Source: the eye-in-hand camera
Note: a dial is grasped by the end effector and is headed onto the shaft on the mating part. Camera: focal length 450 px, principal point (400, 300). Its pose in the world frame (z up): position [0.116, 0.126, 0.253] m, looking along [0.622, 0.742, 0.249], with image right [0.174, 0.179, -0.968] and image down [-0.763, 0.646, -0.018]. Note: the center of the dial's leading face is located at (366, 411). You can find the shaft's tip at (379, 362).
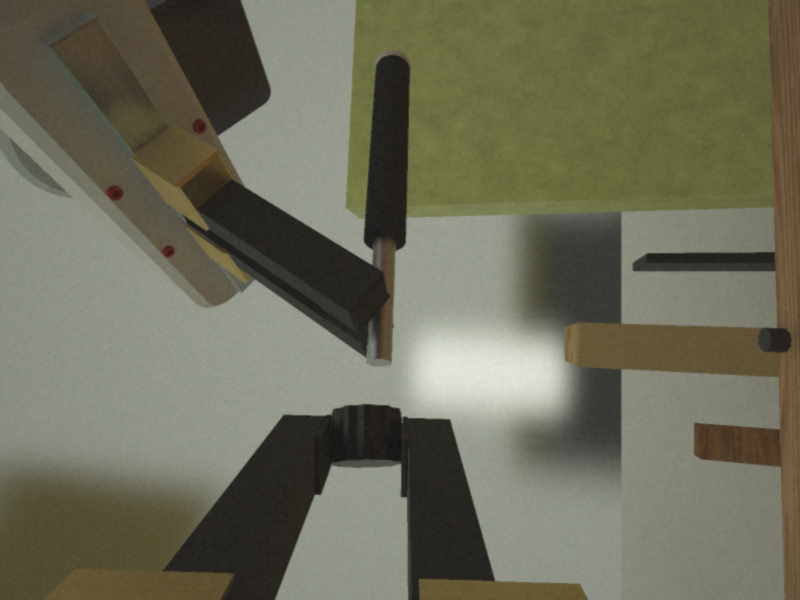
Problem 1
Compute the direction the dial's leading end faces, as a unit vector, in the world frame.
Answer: [0.95, -0.26, 0.15]
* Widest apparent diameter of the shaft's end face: 26 px
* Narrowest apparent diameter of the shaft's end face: 8 px
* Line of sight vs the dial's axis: 78°
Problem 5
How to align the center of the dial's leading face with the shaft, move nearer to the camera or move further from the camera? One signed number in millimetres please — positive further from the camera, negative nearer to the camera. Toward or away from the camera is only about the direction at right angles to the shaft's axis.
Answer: -2.8
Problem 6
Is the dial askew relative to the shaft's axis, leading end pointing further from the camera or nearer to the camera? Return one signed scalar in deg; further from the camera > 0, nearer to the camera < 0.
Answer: 1
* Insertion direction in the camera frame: [0.03, -0.90, 0.43]
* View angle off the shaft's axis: 73°
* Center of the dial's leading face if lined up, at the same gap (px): (376, 410)
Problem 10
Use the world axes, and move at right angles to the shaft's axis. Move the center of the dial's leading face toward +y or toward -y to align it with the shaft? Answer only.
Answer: -y
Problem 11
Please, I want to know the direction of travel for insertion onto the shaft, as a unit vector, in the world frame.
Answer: [0.96, -0.26, 0.10]
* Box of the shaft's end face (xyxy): [366, 359, 391, 366]
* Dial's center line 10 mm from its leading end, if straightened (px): (364, 448)
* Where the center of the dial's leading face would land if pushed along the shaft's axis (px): (369, 365)
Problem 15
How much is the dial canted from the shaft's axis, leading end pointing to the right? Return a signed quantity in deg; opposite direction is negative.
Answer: -3
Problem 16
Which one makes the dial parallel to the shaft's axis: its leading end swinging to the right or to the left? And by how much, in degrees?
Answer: 3° right
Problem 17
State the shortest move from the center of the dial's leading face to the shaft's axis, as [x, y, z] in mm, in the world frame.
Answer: [-0.2, -1.9, -3.5]
